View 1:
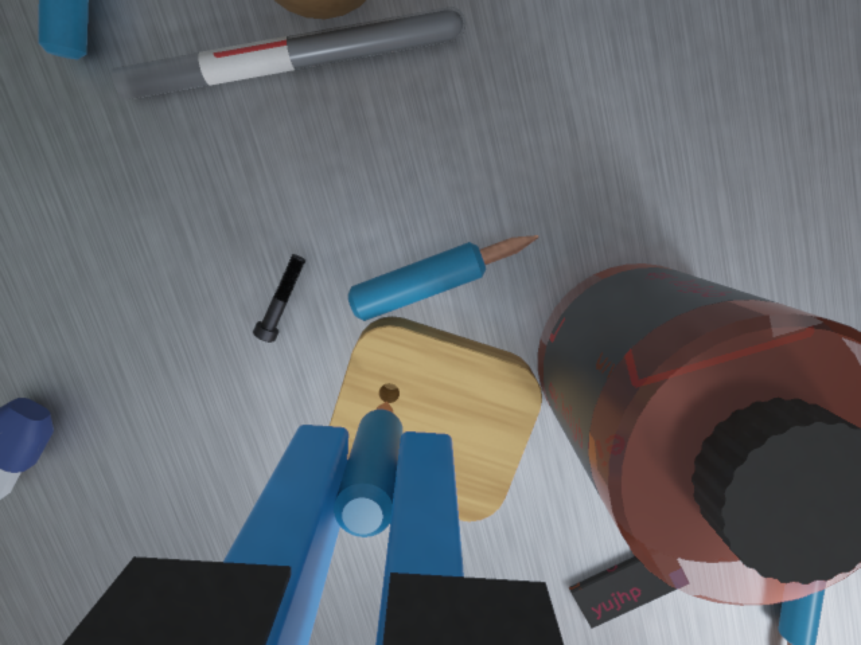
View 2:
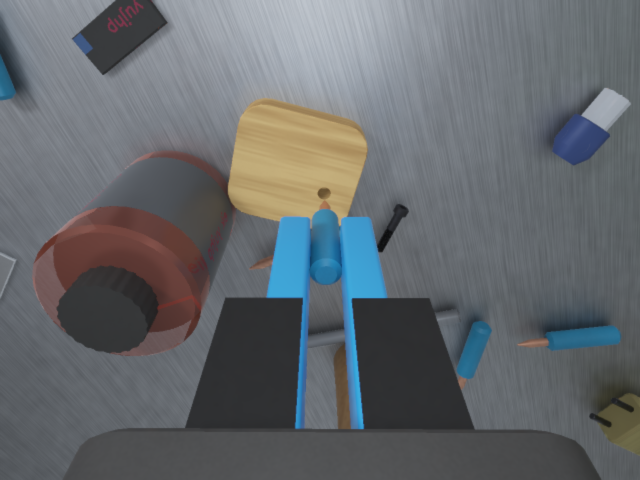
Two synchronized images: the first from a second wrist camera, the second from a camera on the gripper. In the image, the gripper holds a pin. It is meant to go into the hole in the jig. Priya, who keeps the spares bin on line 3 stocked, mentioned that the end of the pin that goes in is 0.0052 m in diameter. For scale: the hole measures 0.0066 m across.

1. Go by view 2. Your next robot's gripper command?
It's lined up and straight, so guide it straight in.
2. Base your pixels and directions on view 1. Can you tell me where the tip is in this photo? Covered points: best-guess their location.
[386, 402]
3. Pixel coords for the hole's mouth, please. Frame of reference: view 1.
[389, 393]
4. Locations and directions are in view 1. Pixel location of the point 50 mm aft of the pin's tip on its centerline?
[368, 485]
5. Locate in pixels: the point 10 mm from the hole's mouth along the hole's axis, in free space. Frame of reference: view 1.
[386, 404]
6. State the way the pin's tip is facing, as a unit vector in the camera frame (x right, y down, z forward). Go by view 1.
[0.00, -0.22, 0.98]
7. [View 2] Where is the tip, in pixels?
[324, 200]
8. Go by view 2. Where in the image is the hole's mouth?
[324, 193]
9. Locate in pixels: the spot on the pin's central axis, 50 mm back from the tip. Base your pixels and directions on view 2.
[325, 256]
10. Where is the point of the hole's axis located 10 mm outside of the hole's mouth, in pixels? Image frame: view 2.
[324, 202]
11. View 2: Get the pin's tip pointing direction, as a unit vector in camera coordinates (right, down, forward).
[0.00, -0.51, 0.86]
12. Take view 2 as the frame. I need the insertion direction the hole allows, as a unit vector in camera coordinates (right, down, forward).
[0.00, -0.51, 0.86]
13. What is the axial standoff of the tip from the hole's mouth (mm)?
8.5 mm
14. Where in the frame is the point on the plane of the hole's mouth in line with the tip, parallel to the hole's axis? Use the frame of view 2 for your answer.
[324, 193]
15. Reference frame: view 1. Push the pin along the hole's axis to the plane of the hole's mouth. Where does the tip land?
[388, 393]
